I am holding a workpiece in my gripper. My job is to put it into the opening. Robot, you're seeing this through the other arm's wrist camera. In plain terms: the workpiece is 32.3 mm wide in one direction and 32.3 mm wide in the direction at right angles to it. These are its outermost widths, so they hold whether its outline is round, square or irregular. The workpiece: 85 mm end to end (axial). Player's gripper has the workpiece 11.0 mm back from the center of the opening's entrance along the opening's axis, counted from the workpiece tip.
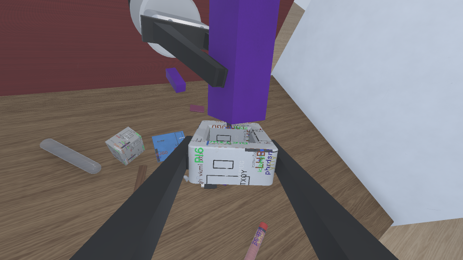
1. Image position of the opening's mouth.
[230, 132]

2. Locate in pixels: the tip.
[235, 117]

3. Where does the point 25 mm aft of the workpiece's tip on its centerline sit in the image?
[238, 84]

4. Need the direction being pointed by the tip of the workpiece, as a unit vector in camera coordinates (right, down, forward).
[-0.06, 0.95, 0.30]

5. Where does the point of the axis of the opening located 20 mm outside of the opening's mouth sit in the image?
[232, 107]

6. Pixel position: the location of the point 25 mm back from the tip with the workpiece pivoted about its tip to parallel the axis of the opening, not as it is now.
[238, 84]

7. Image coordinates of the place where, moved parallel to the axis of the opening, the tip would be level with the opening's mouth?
[234, 130]

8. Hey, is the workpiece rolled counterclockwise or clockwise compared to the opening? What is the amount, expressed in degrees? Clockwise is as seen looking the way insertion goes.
34° counterclockwise

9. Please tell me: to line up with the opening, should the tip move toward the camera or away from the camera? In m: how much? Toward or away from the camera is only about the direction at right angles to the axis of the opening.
Hard to tell from this view: somewhere between 0.010 m toward and 0.001 m away. A closer look or another angle would help.
